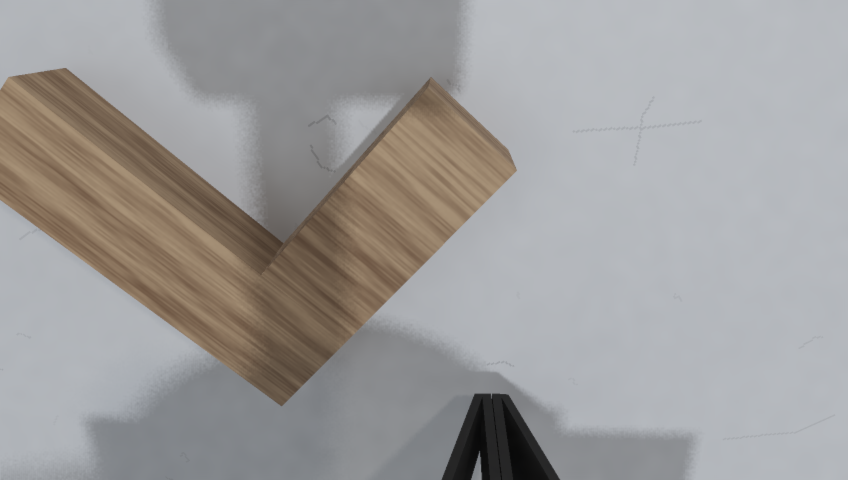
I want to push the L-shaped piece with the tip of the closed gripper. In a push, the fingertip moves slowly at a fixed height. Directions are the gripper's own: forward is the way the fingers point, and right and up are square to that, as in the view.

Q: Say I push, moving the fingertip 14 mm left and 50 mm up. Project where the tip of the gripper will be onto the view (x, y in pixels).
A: [420, 181]

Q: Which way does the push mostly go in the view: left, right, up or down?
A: up

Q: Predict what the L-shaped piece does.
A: It slides, and turns counterclockwise by about 20° (seen from above).

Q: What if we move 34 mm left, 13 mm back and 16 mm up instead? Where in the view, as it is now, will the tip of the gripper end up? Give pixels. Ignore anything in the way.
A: [303, 383]

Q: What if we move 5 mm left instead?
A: [467, 422]
